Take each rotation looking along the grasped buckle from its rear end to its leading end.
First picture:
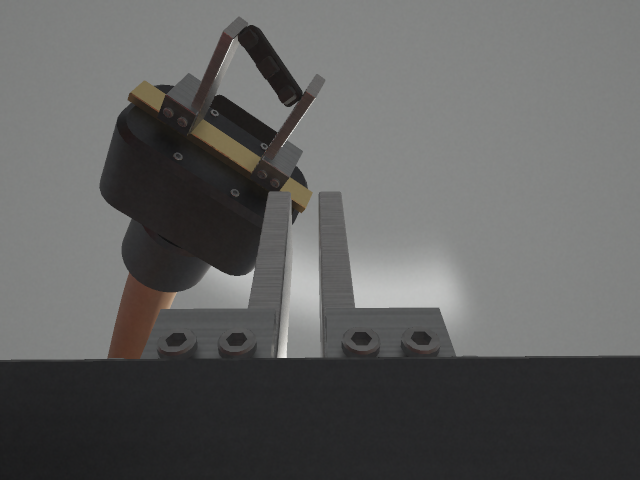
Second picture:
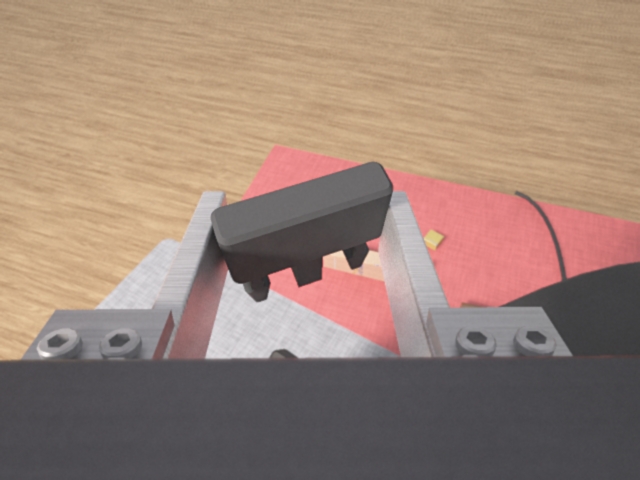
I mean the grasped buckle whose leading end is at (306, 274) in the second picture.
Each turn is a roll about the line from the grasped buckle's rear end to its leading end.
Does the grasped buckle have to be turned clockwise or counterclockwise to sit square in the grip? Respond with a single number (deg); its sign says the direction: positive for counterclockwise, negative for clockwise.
-20
